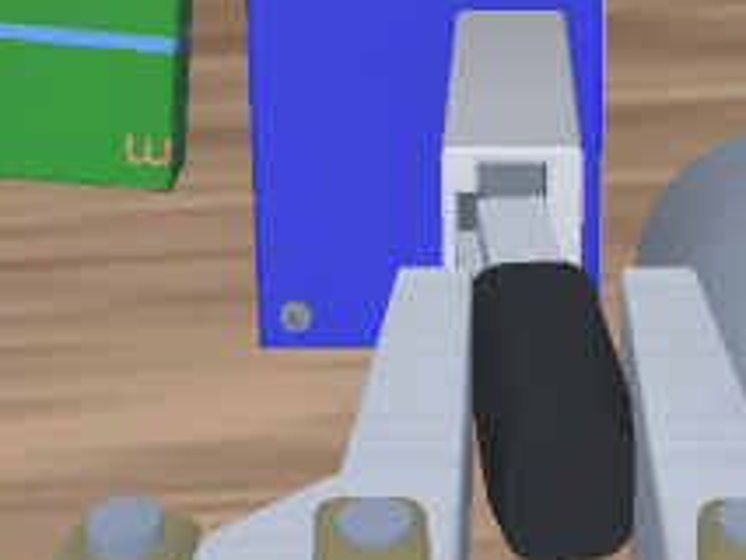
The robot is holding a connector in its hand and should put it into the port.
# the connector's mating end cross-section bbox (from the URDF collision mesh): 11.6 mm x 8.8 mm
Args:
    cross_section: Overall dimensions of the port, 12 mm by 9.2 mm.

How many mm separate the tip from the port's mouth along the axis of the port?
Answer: 6.7 mm
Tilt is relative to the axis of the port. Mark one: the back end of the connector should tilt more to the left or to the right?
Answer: left
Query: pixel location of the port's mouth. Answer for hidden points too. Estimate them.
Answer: (512, 216)
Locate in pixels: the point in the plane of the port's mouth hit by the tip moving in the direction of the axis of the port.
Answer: (509, 222)
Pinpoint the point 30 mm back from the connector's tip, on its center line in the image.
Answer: (552, 422)
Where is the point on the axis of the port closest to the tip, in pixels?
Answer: (512, 243)
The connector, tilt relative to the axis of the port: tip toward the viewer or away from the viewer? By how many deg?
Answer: Toward, 3°
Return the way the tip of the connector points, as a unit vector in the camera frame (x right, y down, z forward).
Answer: [-0.10, -0.27, 0.96]
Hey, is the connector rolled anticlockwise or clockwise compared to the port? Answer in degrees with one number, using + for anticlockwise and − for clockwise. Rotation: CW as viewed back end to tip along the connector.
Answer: 0
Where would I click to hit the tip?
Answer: (509, 250)
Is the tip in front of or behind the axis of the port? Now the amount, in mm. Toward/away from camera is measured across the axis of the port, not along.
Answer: Behind, 0.7 mm
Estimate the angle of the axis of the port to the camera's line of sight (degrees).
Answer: 23°
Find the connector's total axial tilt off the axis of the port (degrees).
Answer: 7°
